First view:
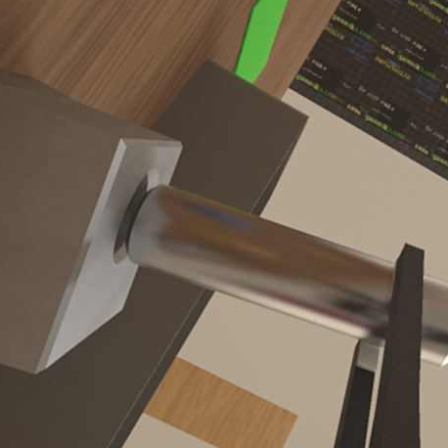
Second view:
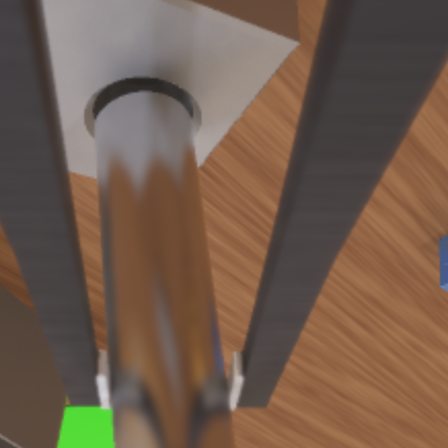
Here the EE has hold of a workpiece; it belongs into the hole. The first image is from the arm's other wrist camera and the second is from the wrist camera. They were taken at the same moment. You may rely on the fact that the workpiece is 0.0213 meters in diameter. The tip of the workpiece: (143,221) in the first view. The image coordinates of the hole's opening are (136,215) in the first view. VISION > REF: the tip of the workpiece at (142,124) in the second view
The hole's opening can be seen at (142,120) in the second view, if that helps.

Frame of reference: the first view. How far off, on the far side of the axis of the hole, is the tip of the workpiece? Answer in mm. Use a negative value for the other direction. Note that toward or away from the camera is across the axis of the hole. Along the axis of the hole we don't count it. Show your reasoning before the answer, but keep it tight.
The first view: tip at (143,221), hole at (136,215)
The second view: tip at (142,124), hole at (142,120)
Let g be the gap along the axis, d the offset away from the first view's camera, and s the offset downward in the first view
s ≈ 0.8 mm
In the first view it looks 1.9 mm out along the axis: 0.98 g + 0.21 d = 1.9
In the second view it looks -0.1 mm across the axis (right is positive): -0.55 d - 0.84 s = -0.1
Solving: g = 2.2 mm, d = -1.0 mm
Answer: -1.0
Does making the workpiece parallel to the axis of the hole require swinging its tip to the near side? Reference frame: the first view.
Yes
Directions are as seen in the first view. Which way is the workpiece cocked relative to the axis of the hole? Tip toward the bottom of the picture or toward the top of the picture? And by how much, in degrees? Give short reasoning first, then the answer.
Tip at (143,221)
50 mm back along its center line: (332,286)
If it were straight, that would be at (330,289)
The difference has a component of 3.9 px toward the top of the picture
At about 3.88 px/mm, that's 3.9 / 3.88 = 1.0 mm
Its back end leans asin(1.0 / 50) = 1° that way, so its tip points toward the bottom of the picture
Answer: Down, 1°
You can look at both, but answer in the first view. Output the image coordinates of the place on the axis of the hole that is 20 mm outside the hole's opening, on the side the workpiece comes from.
(213,243)
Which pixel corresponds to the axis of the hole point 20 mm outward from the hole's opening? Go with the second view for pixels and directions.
(141,196)
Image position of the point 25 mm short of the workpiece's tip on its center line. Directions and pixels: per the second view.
(151,215)
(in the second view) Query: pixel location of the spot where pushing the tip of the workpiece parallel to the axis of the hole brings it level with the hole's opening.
(142,116)
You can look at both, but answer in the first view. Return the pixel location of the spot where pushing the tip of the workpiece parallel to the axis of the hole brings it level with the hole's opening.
(134,218)
